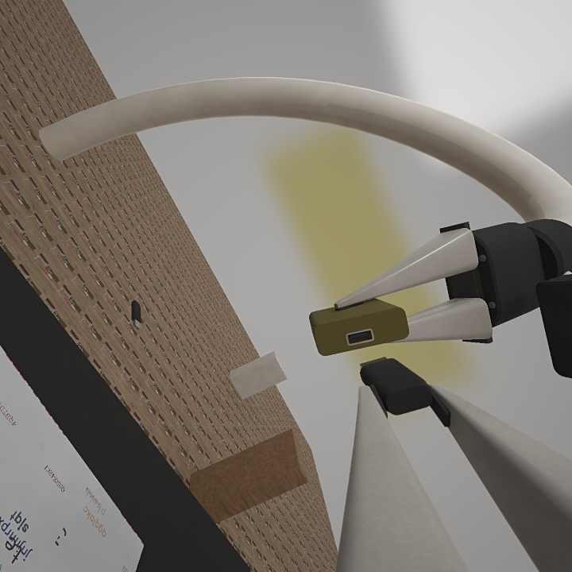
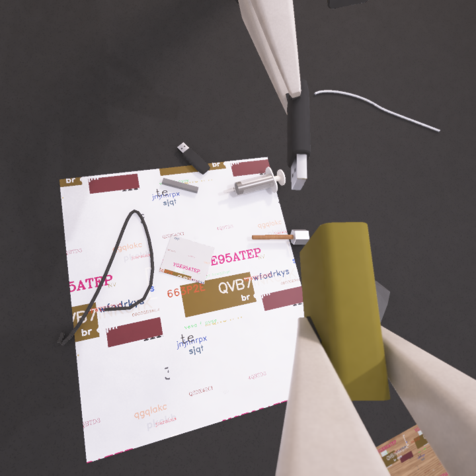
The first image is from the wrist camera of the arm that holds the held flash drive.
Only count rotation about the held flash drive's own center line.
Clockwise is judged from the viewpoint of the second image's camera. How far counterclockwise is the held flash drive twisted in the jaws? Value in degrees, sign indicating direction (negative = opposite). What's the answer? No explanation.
-15
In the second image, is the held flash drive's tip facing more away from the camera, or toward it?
Toward
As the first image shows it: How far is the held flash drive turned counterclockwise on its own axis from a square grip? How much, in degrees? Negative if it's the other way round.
15
